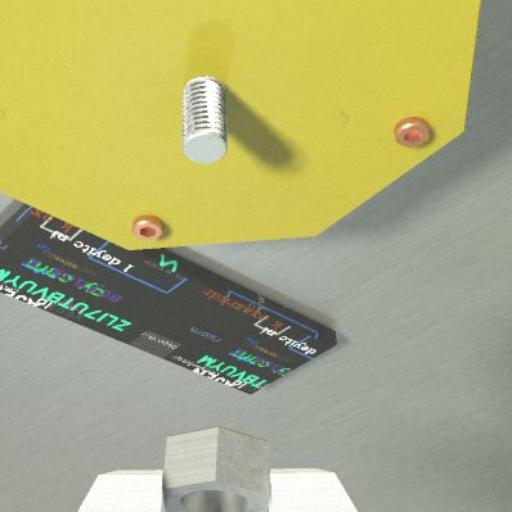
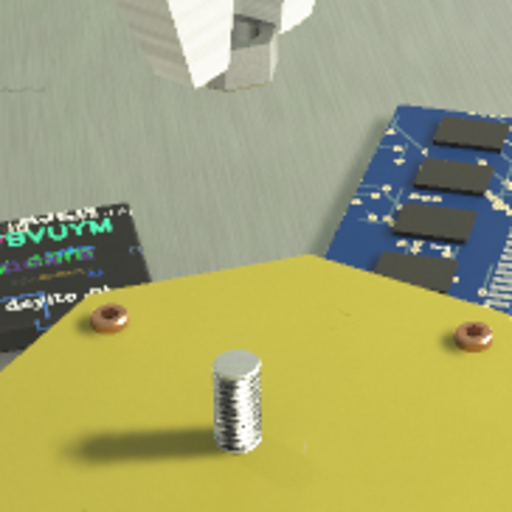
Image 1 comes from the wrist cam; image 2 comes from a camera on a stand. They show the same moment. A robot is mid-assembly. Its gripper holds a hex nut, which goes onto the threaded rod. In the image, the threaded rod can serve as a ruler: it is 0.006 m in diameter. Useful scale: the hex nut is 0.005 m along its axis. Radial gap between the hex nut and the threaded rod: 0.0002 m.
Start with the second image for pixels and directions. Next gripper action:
Swing the hex nut's rear end 4.6 degrees closer to the camera, pivoting on its leading end. Shift the hex nut 2 mm farther from the camera. Then guide it straight on.
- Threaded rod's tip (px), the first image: [204, 149]
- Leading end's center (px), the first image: [218, 448]
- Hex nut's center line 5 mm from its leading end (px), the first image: [215, 502]
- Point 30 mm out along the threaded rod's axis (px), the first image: [205, 355]
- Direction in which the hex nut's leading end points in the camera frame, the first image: [0.06, -0.74, 0.67]
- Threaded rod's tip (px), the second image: [236, 363]
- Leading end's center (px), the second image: [232, 73]
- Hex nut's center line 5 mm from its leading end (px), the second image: [231, 33]
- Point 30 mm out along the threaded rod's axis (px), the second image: [231, 147]
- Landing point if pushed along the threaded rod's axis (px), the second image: [238, 372]
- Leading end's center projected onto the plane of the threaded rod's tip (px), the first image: [214, 142]
